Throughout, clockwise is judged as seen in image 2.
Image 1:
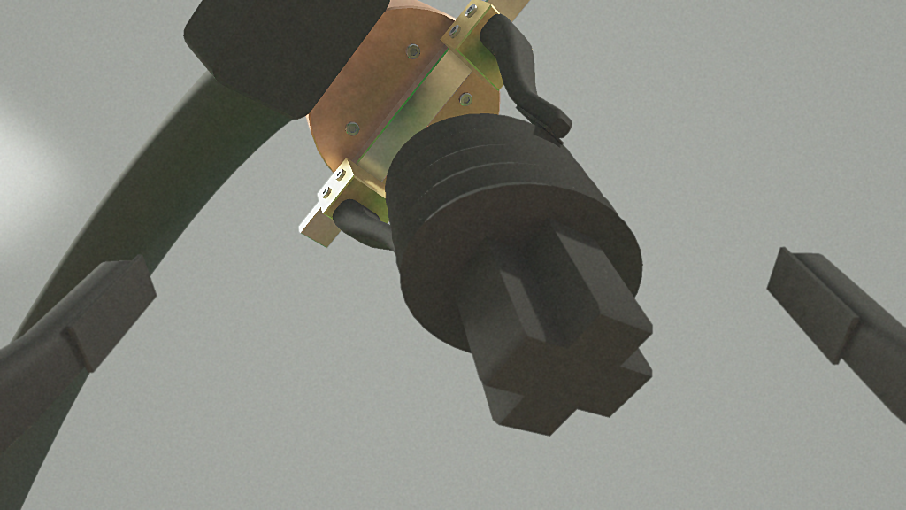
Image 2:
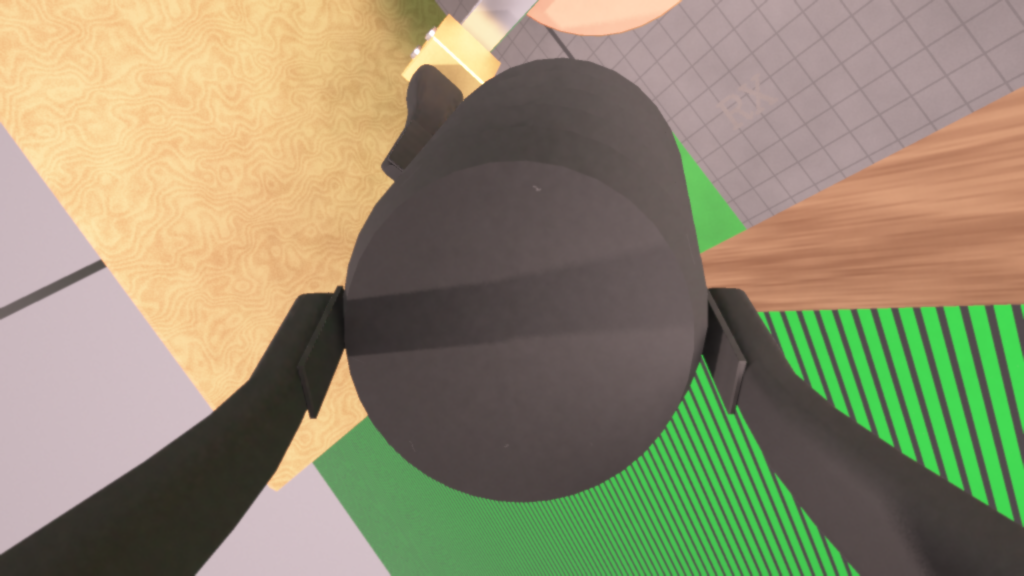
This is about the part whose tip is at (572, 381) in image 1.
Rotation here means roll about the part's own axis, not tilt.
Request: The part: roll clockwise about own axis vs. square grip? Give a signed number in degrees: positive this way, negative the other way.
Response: 13

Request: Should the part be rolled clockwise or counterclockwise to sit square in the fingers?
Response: Counterclockwise
